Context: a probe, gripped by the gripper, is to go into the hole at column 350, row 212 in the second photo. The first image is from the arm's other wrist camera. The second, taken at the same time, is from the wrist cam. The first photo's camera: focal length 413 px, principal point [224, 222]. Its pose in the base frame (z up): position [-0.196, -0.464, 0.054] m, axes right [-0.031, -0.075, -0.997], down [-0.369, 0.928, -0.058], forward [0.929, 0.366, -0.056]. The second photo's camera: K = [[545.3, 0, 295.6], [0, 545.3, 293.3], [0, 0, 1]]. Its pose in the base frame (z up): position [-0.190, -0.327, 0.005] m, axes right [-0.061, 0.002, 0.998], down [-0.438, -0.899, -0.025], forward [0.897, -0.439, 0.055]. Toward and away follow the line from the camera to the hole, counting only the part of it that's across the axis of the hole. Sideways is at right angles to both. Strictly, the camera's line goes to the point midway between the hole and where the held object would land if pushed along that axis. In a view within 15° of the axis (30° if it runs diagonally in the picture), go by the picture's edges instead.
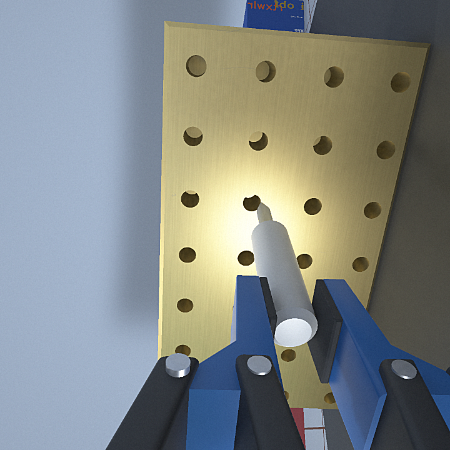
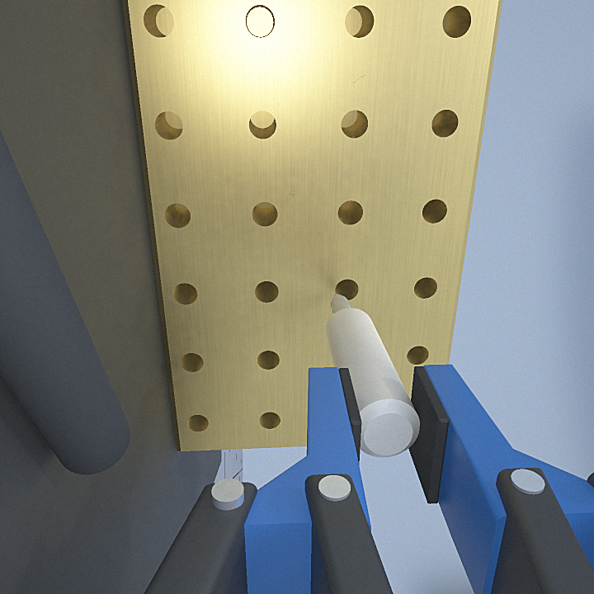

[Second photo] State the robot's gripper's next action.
Tilt the probe's tail end 2° to the left and 6° away from the viewer, pivoting on its leading end. Shift the probe 13.5 mm to the right and 24.6 mm toward the viewer. Then guide it straight in.
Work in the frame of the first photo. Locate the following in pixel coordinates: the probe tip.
[261, 203]
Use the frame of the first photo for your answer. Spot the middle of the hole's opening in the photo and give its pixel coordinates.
[246, 258]
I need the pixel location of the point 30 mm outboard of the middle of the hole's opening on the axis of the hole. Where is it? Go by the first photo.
[252, 292]
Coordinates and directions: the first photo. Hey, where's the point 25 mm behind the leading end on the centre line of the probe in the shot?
[268, 230]
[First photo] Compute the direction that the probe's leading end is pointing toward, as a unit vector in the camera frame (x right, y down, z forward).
[-0.02, -0.46, 0.89]
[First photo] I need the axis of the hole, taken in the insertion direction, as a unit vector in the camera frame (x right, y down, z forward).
[-0.03, -0.37, 0.93]
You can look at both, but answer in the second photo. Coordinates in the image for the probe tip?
[336, 294]
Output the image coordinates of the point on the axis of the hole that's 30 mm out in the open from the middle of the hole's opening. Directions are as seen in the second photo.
[367, 247]
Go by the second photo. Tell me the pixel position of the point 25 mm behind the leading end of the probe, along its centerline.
[346, 323]
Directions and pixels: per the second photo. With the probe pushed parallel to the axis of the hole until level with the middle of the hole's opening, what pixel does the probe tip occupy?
[335, 292]
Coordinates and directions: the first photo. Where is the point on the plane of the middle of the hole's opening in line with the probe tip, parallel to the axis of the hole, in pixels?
[260, 201]
